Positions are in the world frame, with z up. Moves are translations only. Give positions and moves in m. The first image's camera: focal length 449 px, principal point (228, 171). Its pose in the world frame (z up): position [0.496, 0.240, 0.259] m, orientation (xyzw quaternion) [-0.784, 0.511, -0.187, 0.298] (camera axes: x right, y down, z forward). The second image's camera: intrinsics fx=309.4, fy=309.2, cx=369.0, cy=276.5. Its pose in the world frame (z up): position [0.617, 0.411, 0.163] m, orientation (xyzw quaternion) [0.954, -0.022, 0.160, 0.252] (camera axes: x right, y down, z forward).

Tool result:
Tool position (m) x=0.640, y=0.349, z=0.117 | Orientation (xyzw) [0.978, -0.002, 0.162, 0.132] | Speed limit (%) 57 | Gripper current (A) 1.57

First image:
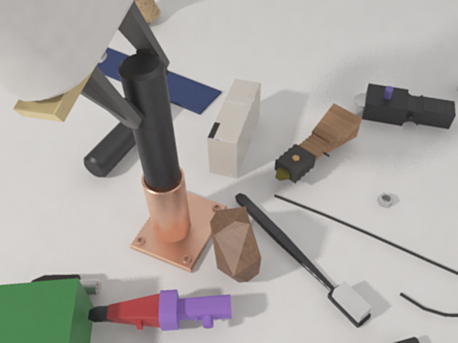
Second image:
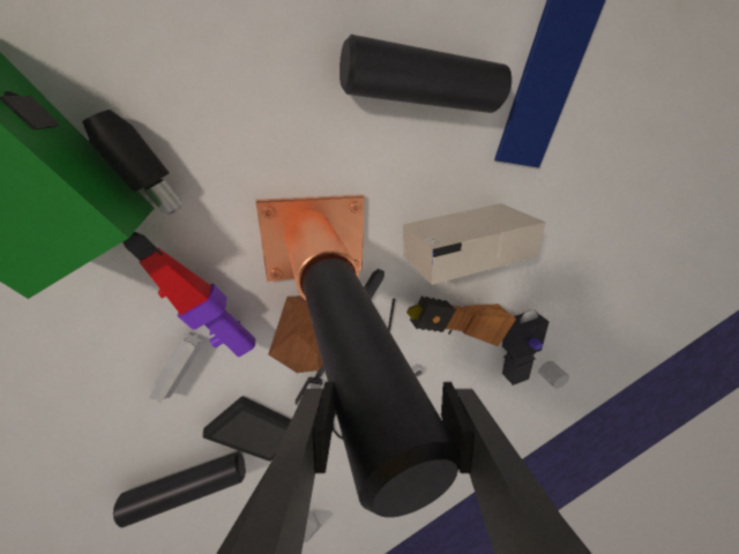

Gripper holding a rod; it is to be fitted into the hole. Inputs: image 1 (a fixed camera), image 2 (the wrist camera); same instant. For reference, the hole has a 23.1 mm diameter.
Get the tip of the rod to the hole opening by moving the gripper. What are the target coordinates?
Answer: x=0.640, y=0.349, z=0.117
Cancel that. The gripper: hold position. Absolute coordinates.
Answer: x=0.640, y=0.349, z=0.117
